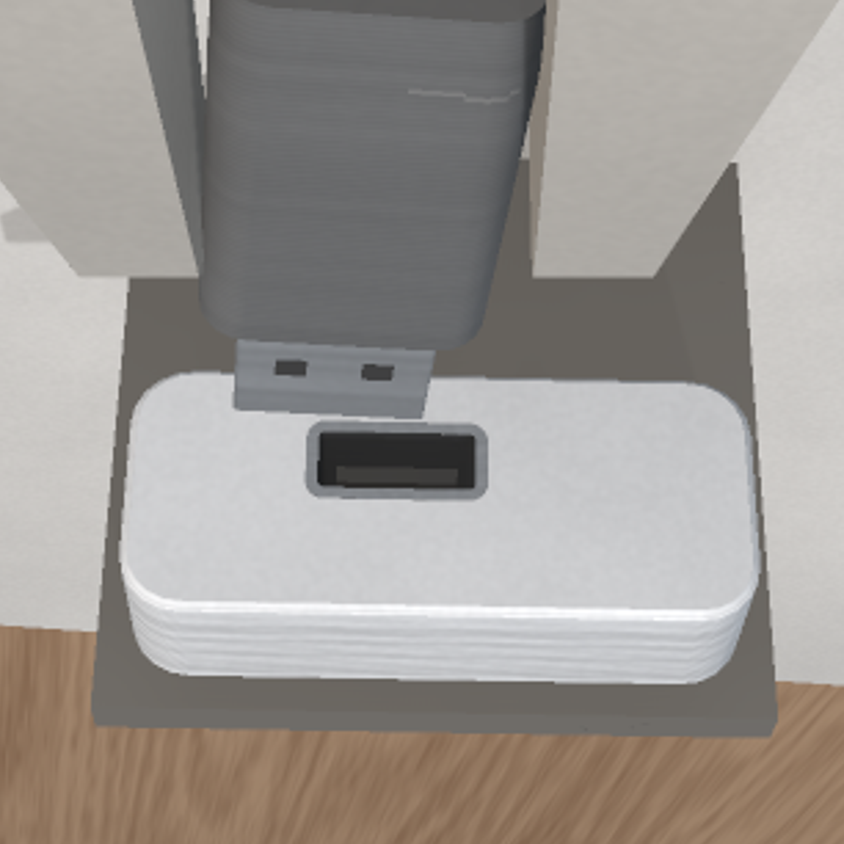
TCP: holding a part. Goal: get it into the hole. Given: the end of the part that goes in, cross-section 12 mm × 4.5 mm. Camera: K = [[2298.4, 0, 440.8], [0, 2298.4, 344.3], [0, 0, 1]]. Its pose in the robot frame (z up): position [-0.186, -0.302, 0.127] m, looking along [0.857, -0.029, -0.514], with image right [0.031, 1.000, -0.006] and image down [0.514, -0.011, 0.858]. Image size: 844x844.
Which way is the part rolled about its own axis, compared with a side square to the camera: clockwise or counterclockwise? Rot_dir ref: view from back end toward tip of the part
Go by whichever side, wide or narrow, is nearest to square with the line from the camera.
counterclockwise
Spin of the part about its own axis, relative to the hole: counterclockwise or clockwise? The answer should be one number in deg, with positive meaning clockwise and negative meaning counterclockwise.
0
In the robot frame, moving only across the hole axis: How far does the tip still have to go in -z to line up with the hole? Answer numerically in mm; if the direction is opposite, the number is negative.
13
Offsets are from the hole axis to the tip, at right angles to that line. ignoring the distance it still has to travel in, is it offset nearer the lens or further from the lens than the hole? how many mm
nearer the lens, 13 mm
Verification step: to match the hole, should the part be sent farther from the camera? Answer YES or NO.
YES
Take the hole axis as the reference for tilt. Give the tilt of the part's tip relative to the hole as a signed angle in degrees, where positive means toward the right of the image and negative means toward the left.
-4°
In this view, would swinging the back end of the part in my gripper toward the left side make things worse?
No
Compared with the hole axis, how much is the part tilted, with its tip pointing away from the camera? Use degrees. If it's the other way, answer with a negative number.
-1
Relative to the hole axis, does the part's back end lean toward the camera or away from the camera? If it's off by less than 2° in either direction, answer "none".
none
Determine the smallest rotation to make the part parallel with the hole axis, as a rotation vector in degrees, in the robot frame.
[0, 1, 4]
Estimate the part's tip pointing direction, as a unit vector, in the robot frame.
[0.99, -0.14, 0.02]
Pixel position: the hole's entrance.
[397, 460]
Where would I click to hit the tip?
[328, 386]
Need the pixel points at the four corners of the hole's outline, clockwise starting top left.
[319, 431], [475, 434], [476, 490], [316, 487]
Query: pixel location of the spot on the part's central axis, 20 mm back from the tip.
[352, 204]
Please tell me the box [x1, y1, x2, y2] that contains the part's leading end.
[232, 351, 423, 422]
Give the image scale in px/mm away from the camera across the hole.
11.2
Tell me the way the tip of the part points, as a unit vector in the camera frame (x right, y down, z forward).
[-0.11, 0.53, 0.84]
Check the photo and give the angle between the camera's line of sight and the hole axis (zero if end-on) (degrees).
28
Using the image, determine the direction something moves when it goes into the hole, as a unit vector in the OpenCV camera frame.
[-0.03, 0.51, 0.86]
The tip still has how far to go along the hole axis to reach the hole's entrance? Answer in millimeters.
34 mm
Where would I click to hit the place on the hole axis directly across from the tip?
[404, 218]
